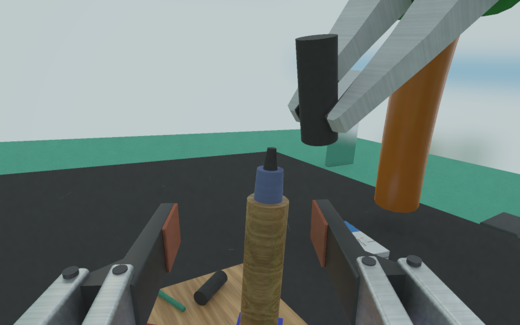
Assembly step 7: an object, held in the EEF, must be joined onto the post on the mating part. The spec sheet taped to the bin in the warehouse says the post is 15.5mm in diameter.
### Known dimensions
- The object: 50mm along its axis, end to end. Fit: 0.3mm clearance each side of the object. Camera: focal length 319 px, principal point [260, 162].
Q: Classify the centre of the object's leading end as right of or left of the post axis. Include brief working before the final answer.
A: Lower end at [319, 139], post at [271, 148]
Gap along the axis ≈ 5.8 mm
Pushed straight on, it lands at [318, 149]
Its miss has a component of 46.2 px right
Scale that way ≈ 1.94 px/mm
Offset = 46.2 / 1.94 = 23.8 mm
=> Right
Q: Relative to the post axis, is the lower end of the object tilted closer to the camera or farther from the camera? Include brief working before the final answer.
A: If it were straight, the object would be seen about 81° from end-on
It's seen about 67° from end-on
Its top leans 81 - 67 = 14° closer to the camera, so its lower end points farther from the camera
=> Farther
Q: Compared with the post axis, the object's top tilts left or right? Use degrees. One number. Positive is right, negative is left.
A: -8
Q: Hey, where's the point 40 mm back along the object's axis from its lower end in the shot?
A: [317, 59]
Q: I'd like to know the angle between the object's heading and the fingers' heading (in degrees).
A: 62°
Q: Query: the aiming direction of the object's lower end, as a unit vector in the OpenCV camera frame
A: [0.11, 0.89, 0.44]
